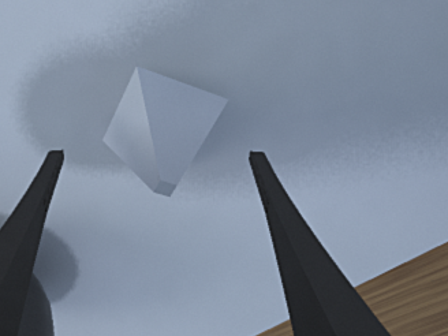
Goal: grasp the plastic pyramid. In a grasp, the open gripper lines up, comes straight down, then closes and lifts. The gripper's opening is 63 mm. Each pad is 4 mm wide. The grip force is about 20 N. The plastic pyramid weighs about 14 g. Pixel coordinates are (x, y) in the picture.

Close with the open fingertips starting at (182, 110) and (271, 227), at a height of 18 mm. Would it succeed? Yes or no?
No
